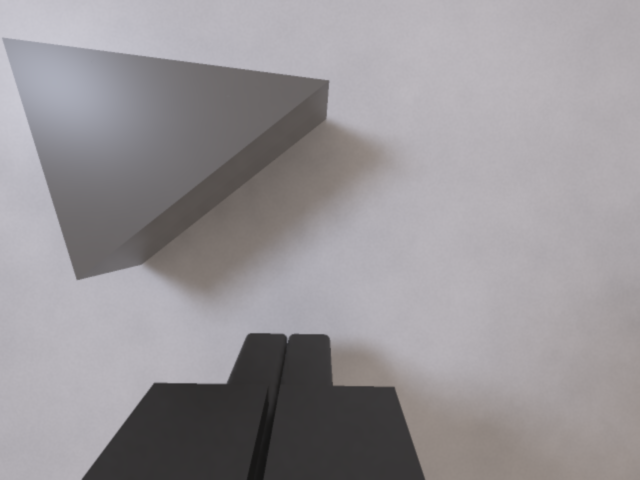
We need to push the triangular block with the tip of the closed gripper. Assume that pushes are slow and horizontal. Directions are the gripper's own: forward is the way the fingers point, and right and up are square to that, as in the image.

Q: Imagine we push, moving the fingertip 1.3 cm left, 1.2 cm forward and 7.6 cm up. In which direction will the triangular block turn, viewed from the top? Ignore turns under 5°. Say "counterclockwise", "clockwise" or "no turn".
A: counterclockwise
